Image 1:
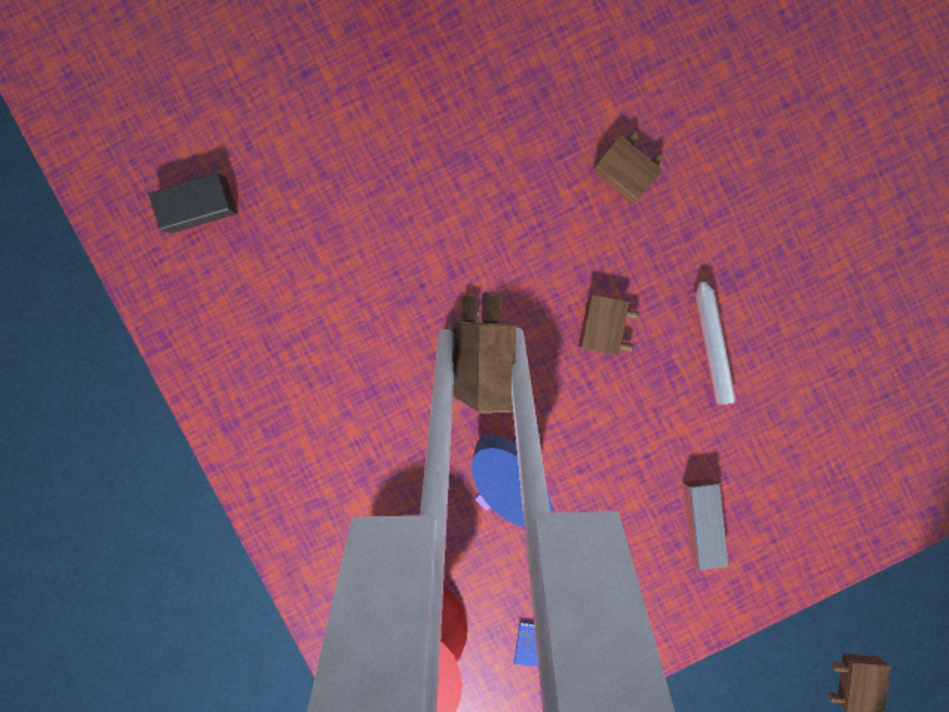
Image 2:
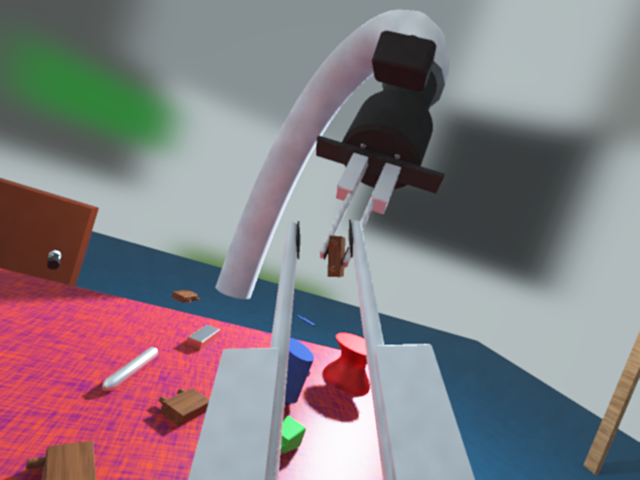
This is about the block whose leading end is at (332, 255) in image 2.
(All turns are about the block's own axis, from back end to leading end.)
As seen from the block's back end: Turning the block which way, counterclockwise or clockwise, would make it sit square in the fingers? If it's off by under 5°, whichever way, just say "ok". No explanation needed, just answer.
Counterclockwise

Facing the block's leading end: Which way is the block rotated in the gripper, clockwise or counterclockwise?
Counterclockwise

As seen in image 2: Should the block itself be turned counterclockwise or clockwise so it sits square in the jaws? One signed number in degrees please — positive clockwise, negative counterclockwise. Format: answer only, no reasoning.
+18

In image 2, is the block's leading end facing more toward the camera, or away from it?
Toward
